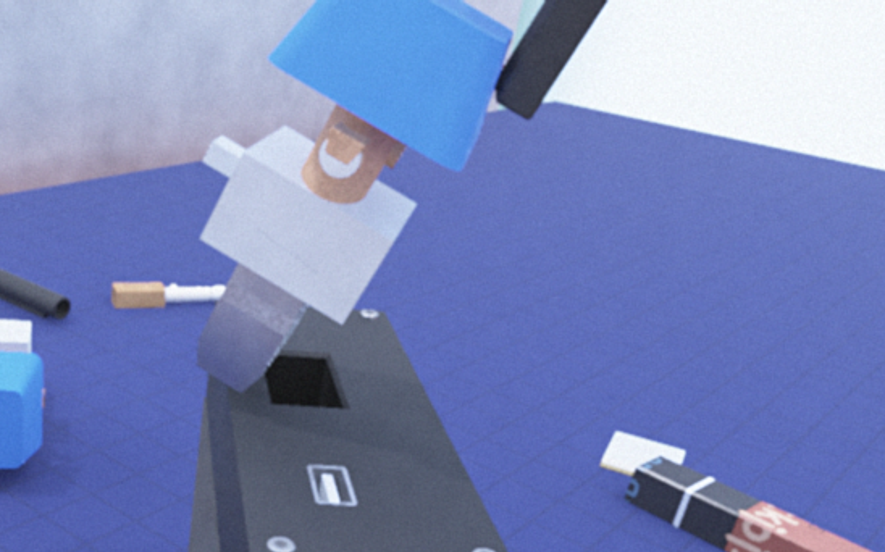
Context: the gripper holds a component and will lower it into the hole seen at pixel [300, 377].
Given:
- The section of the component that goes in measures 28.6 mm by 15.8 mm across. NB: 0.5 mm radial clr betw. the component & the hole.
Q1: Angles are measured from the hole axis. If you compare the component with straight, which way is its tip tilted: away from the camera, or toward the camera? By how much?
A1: Away from the camera, 3 degrees

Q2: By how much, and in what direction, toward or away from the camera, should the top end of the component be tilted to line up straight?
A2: 3° away from the camera

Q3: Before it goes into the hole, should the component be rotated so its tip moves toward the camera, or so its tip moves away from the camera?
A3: It should be rotated so its tip moves toward the camera.

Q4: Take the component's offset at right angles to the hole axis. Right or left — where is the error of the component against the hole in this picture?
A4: Left

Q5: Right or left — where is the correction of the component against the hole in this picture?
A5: Right

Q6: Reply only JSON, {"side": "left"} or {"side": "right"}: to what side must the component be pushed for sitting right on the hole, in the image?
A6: {"side": "right"}

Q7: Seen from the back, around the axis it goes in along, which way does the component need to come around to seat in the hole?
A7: Counterclockwise

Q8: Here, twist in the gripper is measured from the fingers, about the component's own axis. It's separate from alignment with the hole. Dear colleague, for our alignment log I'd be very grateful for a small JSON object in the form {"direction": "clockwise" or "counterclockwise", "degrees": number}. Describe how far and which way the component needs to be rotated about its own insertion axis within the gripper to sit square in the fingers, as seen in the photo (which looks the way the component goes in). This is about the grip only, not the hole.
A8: {"direction": "counterclockwise", "degrees": 5}

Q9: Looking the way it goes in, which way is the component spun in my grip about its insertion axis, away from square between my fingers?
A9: Clockwise

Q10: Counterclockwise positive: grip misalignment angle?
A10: -5°

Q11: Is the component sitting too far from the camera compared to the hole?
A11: No

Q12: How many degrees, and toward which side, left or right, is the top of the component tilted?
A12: 21 degrees, right
